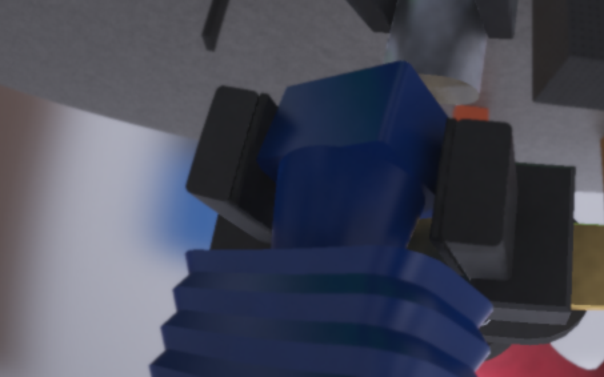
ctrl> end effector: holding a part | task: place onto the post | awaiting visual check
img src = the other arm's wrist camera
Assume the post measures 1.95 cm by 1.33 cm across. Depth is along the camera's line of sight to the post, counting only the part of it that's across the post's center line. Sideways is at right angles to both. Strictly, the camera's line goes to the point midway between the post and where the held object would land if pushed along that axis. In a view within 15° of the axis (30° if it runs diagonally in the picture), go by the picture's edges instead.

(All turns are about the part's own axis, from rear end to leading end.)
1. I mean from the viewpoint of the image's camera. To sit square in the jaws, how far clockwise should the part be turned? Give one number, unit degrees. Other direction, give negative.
23
